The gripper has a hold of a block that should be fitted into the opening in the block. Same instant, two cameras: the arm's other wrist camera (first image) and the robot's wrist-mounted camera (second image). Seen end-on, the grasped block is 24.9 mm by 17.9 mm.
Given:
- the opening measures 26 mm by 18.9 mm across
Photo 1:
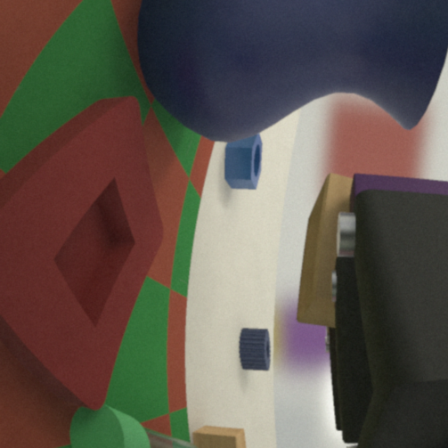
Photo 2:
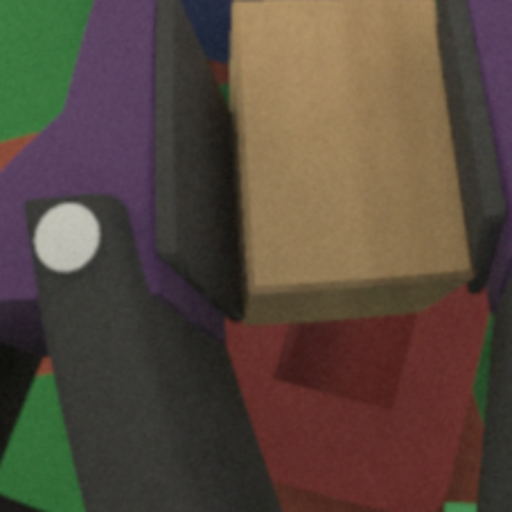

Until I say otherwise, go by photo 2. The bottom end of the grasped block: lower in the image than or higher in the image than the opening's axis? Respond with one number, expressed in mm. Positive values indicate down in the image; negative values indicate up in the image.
-3
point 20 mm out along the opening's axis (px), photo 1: [176, 255]
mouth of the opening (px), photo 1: [100, 249]
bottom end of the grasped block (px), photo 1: [309, 249]
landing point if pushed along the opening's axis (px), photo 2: [355, 297]
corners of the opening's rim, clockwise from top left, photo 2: [318, 223], [433, 251], [392, 410], [272, 378]
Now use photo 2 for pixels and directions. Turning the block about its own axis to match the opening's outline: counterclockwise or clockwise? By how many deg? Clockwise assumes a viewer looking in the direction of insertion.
clockwise, 21°
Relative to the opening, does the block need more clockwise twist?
Yes.
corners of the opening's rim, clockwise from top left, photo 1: [114, 176], [135, 242], [95, 327], [53, 259]
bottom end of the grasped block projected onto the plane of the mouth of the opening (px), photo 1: [105, 238]
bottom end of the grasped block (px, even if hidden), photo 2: [321, 200]
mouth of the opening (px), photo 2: [354, 315]
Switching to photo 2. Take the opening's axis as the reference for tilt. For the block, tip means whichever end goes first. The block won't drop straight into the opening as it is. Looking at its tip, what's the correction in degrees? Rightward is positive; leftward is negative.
+13°
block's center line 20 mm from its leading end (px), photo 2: [348, 135]
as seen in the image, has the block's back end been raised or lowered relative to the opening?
it's been lowered.
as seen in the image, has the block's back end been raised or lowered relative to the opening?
it's been lowered.
